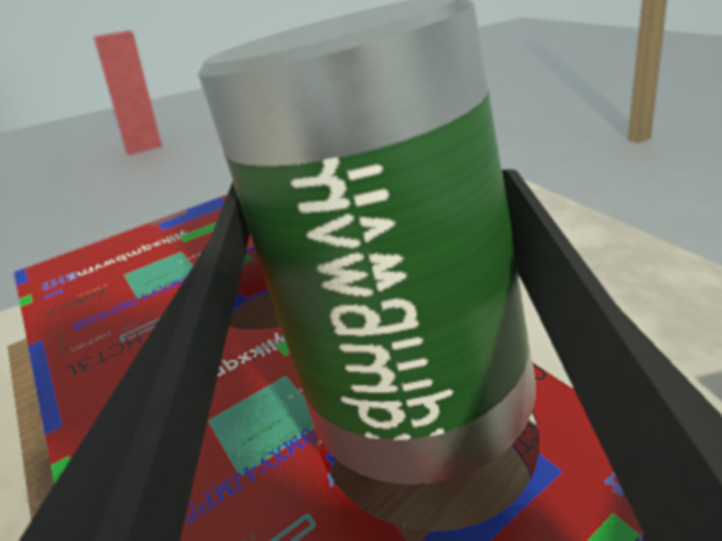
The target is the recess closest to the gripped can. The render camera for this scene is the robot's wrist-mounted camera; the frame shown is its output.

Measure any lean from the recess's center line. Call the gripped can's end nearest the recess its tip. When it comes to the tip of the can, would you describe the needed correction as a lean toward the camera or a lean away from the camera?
Away
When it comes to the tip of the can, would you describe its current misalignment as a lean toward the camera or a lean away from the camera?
Toward
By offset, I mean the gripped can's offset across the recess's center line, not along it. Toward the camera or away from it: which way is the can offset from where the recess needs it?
Toward
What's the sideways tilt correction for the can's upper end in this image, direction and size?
Right, 8°
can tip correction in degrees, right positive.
-8
